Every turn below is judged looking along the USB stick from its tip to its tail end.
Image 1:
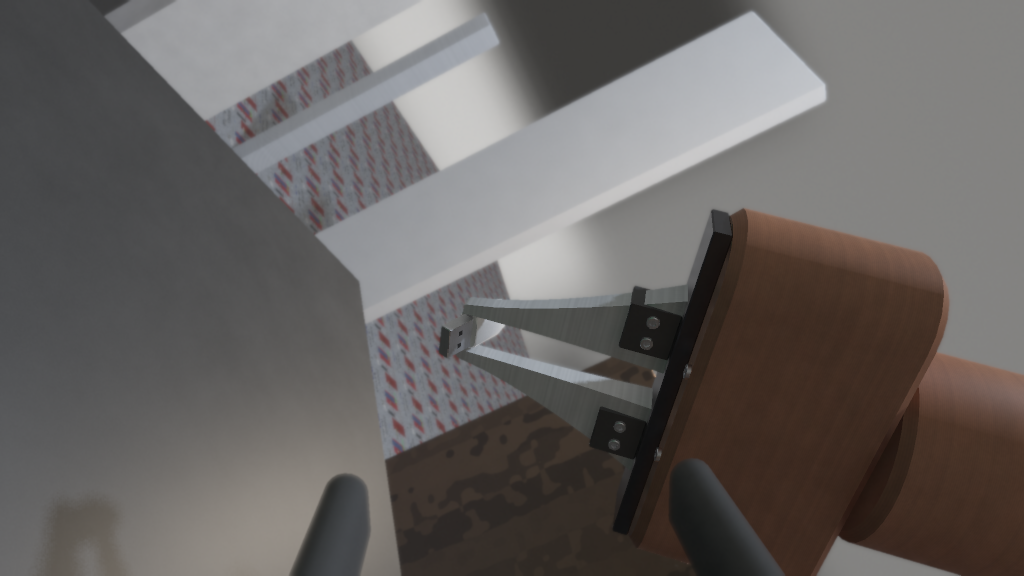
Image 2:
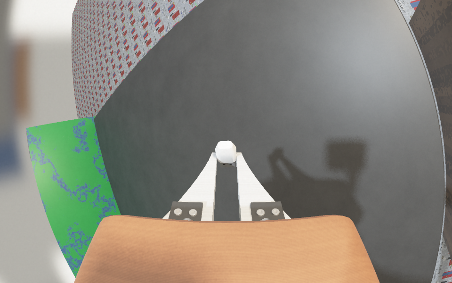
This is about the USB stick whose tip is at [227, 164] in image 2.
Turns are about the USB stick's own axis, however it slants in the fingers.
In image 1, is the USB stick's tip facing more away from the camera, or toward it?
Toward

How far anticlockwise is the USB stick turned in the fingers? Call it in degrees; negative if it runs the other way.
0.0

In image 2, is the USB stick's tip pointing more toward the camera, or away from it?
Away

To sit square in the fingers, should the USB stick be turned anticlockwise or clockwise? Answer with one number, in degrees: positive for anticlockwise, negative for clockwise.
0.0
